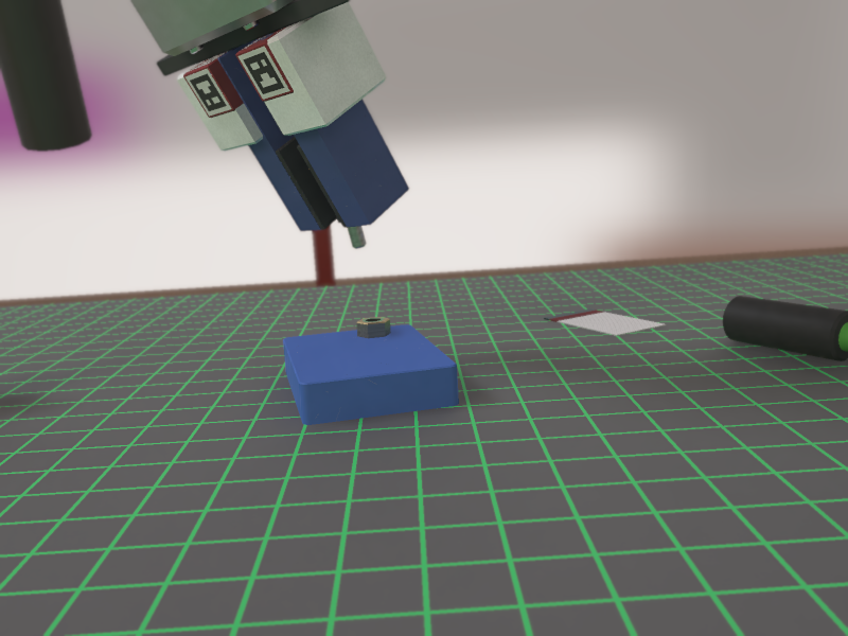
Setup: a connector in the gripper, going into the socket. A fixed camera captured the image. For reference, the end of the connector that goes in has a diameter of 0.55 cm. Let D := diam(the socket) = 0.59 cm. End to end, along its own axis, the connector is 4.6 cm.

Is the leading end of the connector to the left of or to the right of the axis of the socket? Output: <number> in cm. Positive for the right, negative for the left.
-0.29

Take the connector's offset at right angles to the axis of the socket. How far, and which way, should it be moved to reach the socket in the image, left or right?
2.9 mm right

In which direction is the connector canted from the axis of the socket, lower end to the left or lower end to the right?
Right

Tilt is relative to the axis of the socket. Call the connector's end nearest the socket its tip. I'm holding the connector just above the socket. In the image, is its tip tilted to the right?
Yes
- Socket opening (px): (373, 320)
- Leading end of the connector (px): (360, 247)
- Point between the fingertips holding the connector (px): (353, 211)
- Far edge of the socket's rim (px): (373, 318)
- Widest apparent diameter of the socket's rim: 16 px
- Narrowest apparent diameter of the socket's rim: 3 px
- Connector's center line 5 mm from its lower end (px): (356, 234)
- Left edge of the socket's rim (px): (365, 320)
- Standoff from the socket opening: 2.78 cm
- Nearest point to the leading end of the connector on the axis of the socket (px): (367, 246)
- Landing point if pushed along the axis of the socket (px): (365, 321)
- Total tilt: 12 degrees
